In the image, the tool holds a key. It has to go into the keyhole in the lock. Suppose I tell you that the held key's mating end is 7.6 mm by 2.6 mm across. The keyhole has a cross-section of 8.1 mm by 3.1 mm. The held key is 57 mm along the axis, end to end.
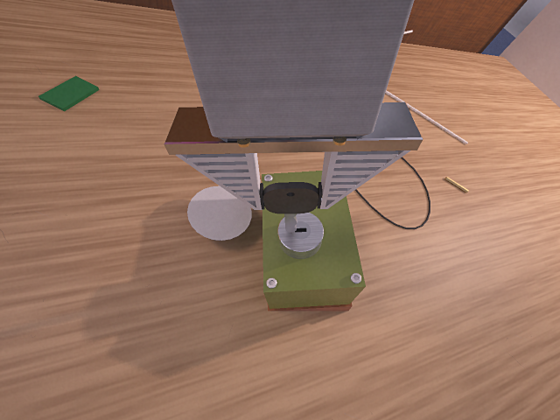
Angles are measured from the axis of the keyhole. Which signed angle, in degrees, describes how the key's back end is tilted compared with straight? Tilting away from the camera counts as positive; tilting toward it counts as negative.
-4.7°

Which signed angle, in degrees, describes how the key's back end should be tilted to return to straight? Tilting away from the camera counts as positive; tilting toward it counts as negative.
+4.7°

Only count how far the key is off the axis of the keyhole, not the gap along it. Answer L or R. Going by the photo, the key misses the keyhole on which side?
L
